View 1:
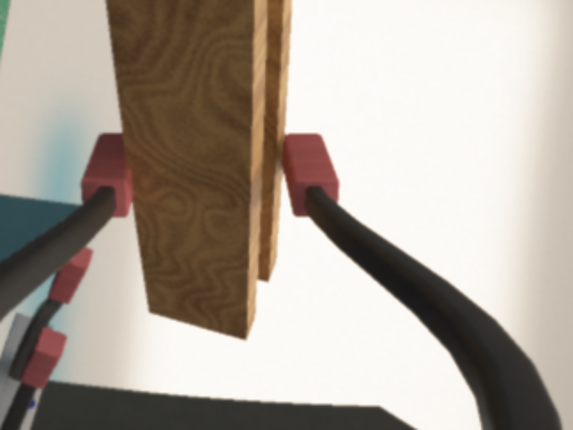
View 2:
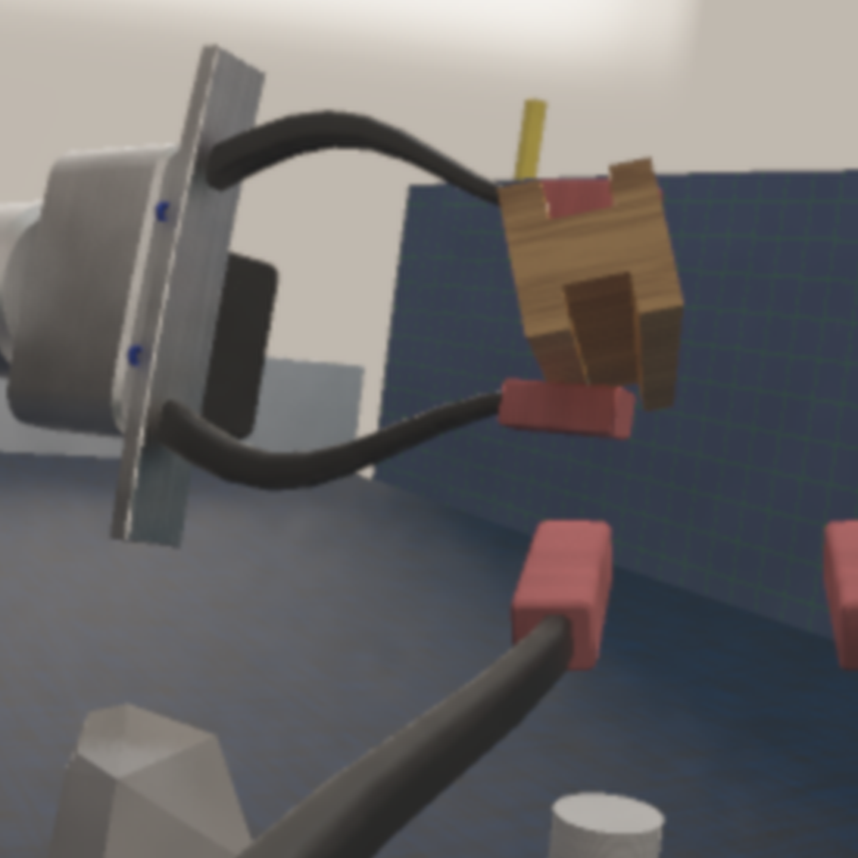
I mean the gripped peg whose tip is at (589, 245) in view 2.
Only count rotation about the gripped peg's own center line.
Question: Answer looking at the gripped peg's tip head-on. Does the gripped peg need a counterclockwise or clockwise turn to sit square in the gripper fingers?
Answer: clockwise
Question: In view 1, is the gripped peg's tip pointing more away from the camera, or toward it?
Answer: away
